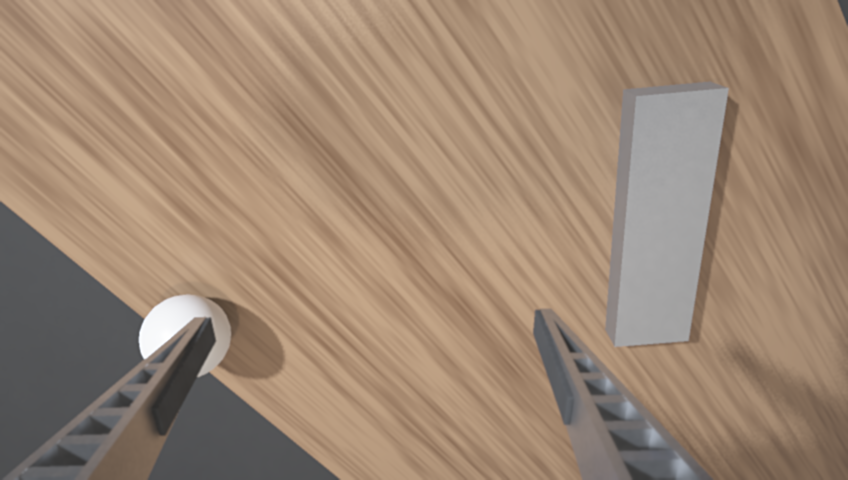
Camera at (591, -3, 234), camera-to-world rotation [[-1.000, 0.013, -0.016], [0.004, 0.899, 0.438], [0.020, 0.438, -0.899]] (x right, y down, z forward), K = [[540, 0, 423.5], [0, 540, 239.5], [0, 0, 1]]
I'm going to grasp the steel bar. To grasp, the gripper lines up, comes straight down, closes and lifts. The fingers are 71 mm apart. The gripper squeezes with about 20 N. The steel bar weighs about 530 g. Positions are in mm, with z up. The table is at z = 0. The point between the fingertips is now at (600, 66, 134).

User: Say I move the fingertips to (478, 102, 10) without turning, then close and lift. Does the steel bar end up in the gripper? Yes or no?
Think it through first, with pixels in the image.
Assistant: Open fingertips: (583, 230) and (736, 227)
Their height above the table: 10 mm
Way in: clear.
The fingers overlap it by 5 mm from their tips.
Width at the pads: 37 mm
Once gripped, the pads press on it head-on.
Weight: about 530 g
Center of mass: (658, 225), 1 mm horizontally from the middle of where it's gripped
The pads can hold that.
Answer: Yes
